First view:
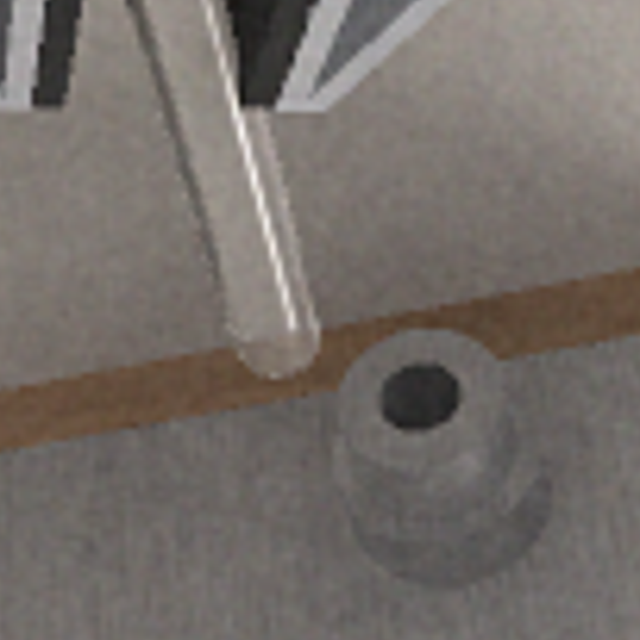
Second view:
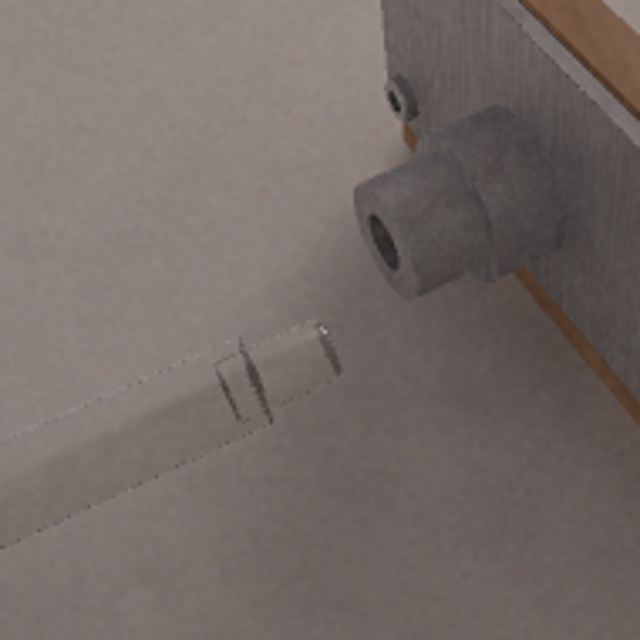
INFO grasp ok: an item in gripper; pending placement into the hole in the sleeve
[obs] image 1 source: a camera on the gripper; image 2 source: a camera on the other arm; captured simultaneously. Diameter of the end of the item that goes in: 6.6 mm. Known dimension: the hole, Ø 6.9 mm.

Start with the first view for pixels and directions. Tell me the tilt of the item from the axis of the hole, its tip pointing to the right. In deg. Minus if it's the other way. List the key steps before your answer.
Tip at (278, 345)
30 mm back along its center line: (211, 103)
If it were straight, that would be at (192, 114)
The difference has a component of 21.4 px to the right
At about 14.52 px/mm, that's 21.4 / 14.52 = 1.5 mm
Its rear end leans asin(1.5 / 30) = 3° that way, so its tip points to the left
=> -3
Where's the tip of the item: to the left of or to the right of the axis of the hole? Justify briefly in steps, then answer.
Tip at (278, 345), hole at (419, 397)
Gap along the axis ≈ 11.8 mm
Pushed straight in, it lands at (306, 420)
Its miss has a component of 114.9 px to the left
Scale that way ≈ 12.09 px/mm
Offset = 114.9 / 12.09 = 9.5 mm
=> Left
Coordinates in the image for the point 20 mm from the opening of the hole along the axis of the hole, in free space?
(380, 261)
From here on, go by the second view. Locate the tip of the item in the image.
(328, 348)
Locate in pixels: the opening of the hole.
(384, 242)
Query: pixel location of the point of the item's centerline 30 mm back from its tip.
(42, 477)
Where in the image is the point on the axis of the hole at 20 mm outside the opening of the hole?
(215, 320)
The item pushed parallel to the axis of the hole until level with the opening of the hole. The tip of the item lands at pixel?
(428, 299)
